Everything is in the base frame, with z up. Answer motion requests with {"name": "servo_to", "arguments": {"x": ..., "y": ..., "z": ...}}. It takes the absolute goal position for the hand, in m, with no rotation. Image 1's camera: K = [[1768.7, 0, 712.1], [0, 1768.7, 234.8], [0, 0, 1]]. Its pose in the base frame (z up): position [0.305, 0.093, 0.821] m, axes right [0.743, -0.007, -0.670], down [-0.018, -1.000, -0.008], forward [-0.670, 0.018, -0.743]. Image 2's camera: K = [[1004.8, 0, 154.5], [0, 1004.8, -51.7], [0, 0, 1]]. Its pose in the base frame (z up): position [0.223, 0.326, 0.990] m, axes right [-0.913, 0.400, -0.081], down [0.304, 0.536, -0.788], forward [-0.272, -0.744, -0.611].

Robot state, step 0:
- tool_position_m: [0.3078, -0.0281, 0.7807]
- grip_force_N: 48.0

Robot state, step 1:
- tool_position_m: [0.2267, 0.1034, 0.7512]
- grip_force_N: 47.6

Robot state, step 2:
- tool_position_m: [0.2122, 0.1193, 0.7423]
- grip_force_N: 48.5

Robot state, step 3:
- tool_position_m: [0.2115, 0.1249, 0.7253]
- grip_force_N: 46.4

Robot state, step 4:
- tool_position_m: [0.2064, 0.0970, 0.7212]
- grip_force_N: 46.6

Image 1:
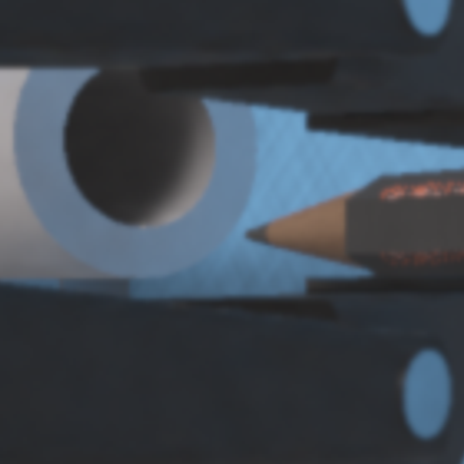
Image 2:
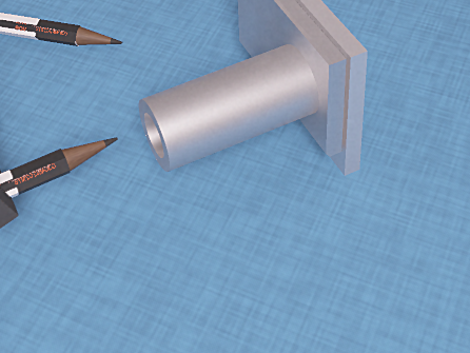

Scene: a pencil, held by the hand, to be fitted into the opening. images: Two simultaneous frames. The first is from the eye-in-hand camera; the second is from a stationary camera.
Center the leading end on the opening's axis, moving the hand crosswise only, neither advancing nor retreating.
{"name": "servo_to", "arguments": {"x": 0.2064, "y": 0.1060, "z": 0.7262}}
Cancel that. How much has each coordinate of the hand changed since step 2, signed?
[-0.0058, -0.0223, -0.0211]
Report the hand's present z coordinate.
0.7212 m
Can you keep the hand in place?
{"name": "servo_to", "arguments": {"x": 0.2064, "y": 0.0970, "z": 0.7212}}
